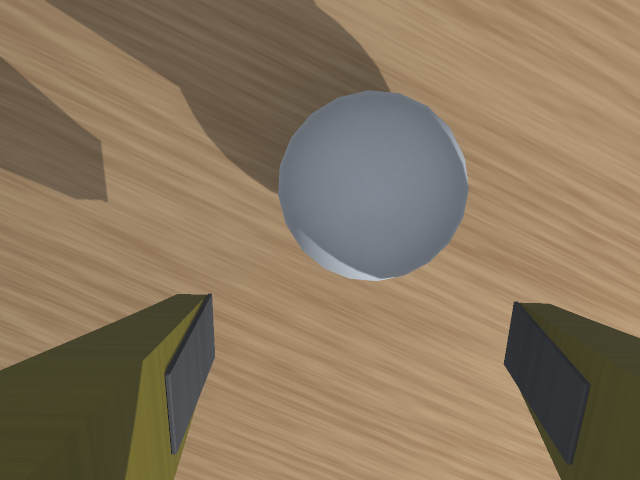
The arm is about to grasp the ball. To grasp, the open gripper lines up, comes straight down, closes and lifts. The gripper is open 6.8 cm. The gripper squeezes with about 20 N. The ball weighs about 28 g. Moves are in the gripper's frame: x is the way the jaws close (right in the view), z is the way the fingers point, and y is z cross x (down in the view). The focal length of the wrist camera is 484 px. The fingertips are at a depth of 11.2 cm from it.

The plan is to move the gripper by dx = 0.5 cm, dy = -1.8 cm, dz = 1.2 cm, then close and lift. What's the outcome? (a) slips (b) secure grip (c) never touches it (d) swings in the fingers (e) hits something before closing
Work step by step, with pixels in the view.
Open fingertips: [240, 234] and [520, 241]
Their height above the table: 2.6 cm
Way in: clear.
The fingers overlap it by 1.9 cm from their tips.
Width at the pads: 4.2 cm
Once gripped, the pads press on it about 15° from head-on.
Weight: about 28 g
Center of mass: [371, 187], 1.2 cm horizontally from the middle of where it's gripped
The pads can hold that.
Answer: b
